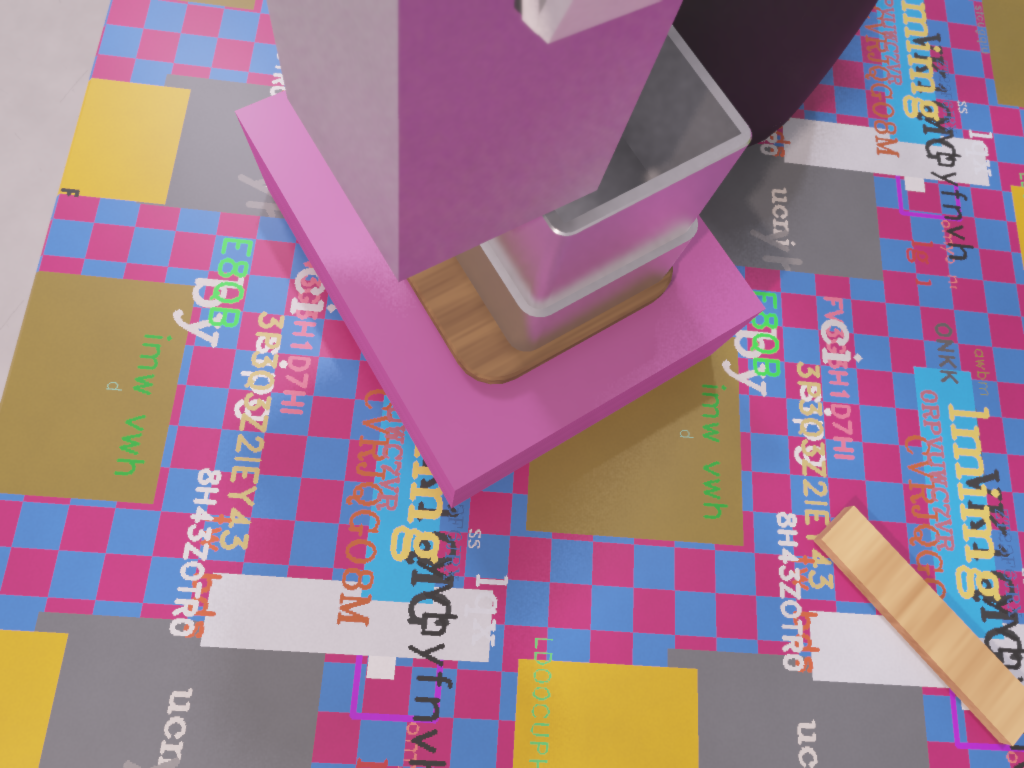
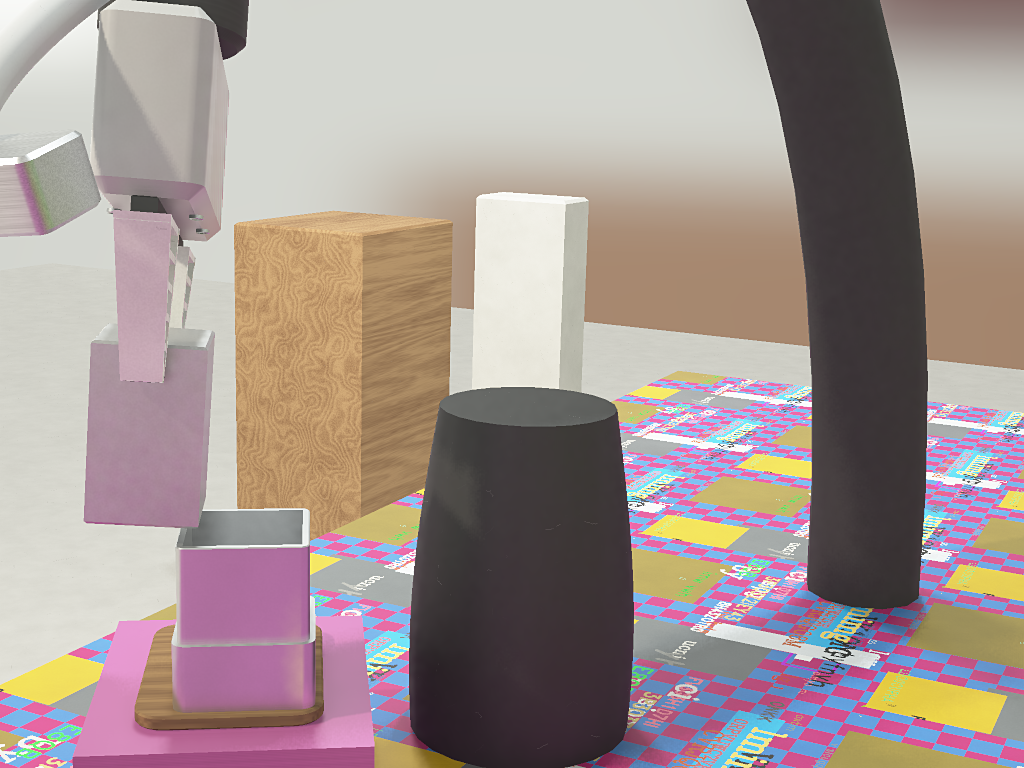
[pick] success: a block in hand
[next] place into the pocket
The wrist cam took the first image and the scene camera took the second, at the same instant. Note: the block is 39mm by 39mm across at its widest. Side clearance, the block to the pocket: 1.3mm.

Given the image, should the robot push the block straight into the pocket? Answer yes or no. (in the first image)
No. Tilt the block's top 2° left and 3° towards the camera, pivoting on its lower end. Move the block 25.7 mm right and 23.6 mm away from the camera. Then slide it straight in.
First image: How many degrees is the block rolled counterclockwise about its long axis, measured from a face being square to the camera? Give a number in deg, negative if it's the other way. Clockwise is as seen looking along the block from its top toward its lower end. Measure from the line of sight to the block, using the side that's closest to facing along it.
34
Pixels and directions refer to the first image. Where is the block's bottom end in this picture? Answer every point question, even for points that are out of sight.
[443, 148]
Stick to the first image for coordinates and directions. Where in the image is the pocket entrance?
[596, 93]
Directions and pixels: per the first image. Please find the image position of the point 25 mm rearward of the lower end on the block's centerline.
[454, 35]
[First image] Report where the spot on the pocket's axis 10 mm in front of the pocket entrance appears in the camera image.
[608, 56]
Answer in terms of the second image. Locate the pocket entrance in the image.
[245, 527]
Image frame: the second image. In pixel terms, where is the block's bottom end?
[147, 511]
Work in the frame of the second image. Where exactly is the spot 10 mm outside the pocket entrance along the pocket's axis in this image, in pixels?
[245, 501]
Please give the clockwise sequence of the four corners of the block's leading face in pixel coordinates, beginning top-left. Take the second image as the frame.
[101, 495], [202, 500], [195, 528], [86, 523]
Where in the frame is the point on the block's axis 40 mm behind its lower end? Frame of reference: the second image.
[152, 403]
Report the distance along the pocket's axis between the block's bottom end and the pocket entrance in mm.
6.9 mm
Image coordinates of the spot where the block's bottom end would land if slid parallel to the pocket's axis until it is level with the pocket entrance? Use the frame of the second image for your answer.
[147, 529]
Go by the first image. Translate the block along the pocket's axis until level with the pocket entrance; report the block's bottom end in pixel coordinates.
[443, 170]
